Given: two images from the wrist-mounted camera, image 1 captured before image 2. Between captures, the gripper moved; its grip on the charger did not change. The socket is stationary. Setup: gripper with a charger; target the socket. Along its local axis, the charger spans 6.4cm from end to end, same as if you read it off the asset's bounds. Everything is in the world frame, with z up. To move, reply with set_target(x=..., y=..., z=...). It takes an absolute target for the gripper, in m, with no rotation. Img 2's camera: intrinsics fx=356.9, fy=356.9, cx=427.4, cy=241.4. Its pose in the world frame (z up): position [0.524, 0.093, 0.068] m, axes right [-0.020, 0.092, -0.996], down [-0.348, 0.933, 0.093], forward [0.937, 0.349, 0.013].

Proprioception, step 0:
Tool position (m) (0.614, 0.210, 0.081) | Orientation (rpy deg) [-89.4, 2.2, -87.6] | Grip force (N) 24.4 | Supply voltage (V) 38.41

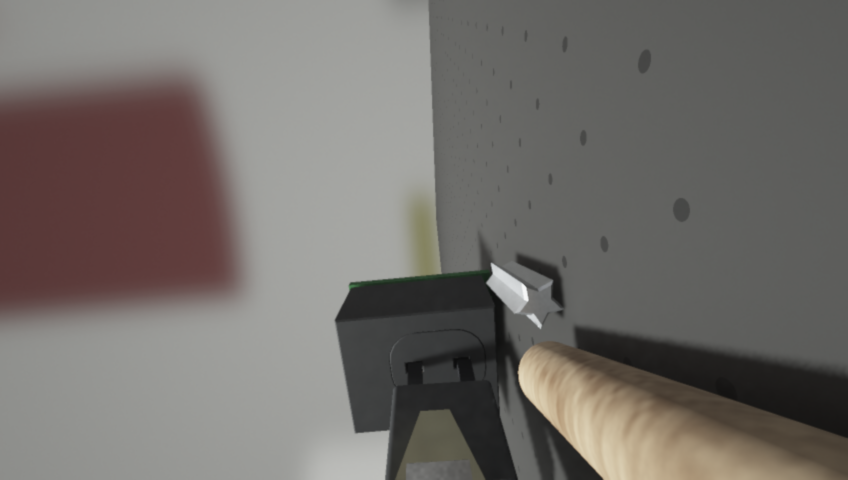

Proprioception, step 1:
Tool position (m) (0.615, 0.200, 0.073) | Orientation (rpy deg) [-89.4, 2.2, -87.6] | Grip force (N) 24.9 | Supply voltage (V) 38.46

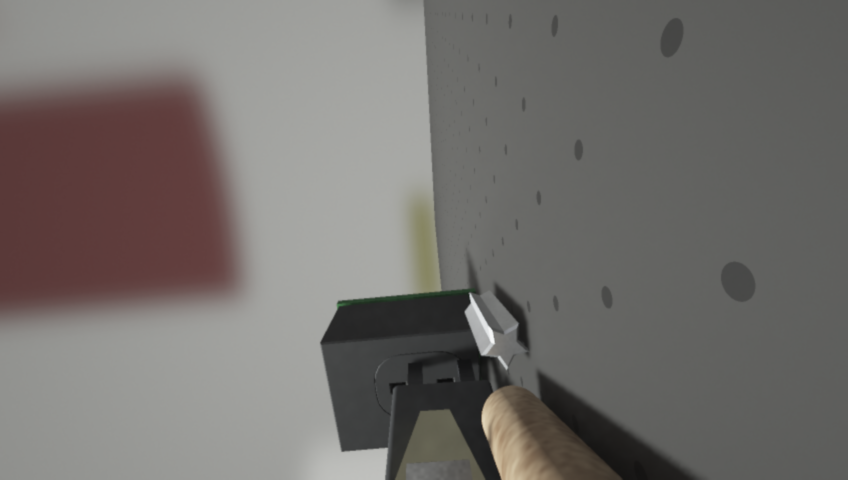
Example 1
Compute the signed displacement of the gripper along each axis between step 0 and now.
(0.001, -0.010, -0.008)
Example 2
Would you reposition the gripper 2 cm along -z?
set_target(x=0.615, y=0.200, z=0.053)
